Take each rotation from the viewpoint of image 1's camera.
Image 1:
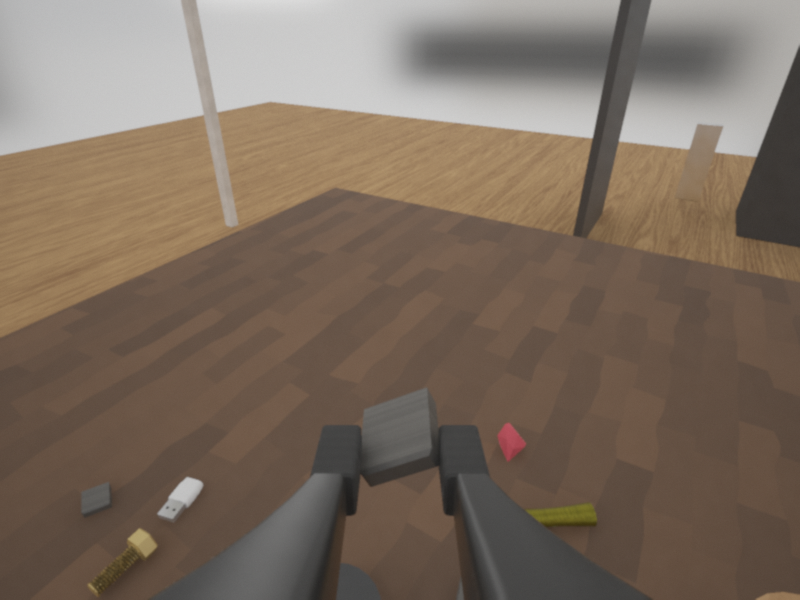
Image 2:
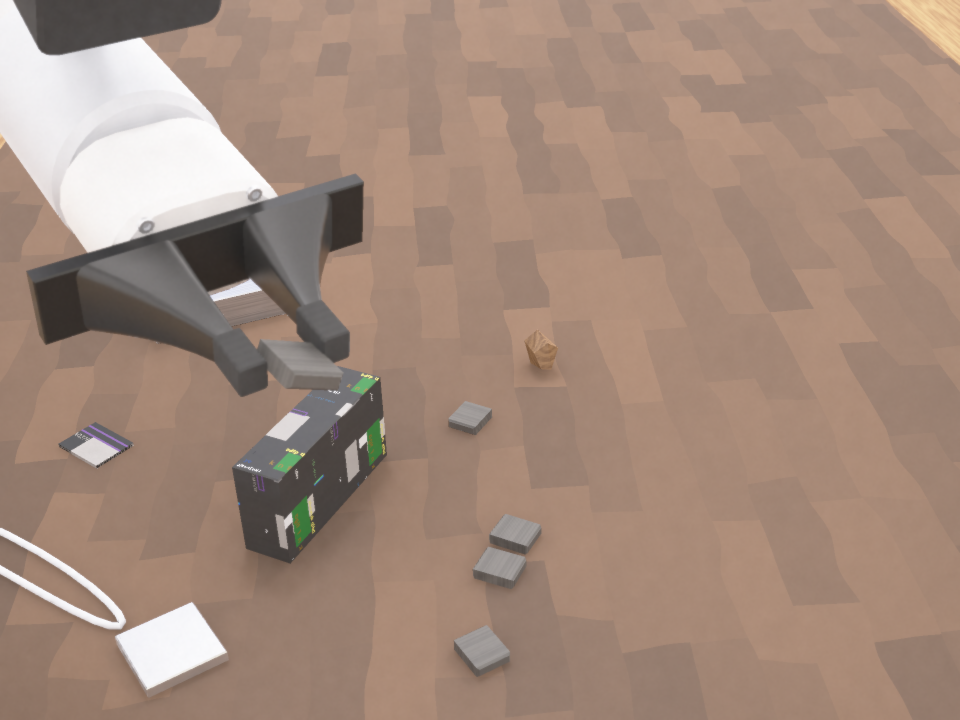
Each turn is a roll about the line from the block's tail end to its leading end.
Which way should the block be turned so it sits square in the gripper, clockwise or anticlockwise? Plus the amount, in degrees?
25 deg clockwise

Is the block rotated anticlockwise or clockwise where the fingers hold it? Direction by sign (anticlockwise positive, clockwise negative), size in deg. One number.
25
